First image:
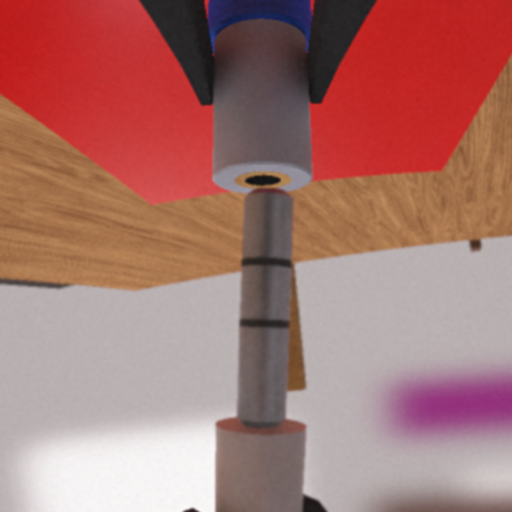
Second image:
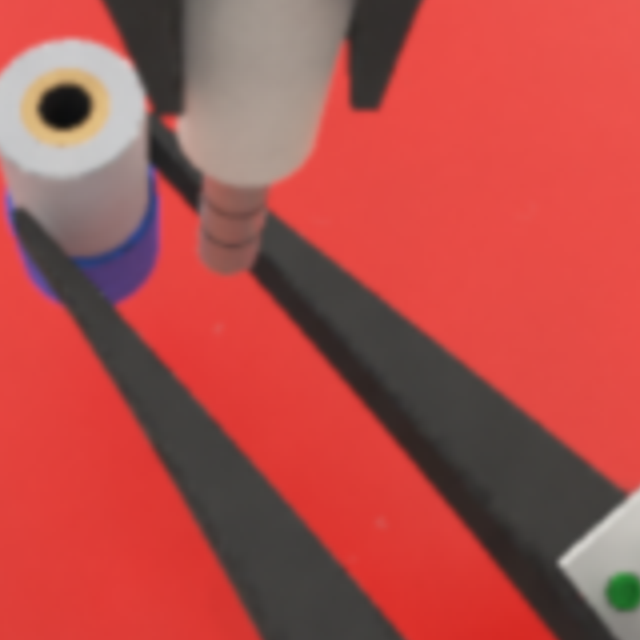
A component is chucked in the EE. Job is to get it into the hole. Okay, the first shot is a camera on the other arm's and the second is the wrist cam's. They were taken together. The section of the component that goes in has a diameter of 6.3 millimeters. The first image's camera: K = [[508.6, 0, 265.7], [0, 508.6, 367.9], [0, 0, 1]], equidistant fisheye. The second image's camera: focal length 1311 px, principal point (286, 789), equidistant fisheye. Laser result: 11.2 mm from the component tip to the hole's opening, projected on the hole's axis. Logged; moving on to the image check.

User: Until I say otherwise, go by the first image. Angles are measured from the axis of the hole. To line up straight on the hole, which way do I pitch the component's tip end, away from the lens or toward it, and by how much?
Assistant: Away from the lens, 2°

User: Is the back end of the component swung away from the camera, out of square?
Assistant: Yes

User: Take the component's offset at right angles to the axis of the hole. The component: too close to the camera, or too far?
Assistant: Too close

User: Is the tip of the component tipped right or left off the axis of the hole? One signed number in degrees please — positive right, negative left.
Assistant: 3

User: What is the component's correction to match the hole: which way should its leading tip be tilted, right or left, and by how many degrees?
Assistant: Left, 3 degrees
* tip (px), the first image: (269, 191)
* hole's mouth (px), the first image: (262, 180)
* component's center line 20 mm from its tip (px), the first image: (263, 347)
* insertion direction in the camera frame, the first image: [-0.02, -1.00, -0.05]
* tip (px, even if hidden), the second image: (226, 251)
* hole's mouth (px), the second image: (65, 106)
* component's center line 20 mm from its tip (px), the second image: (239, 173)
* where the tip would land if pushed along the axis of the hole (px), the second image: (222, 281)
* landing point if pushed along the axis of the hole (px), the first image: (267, 114)
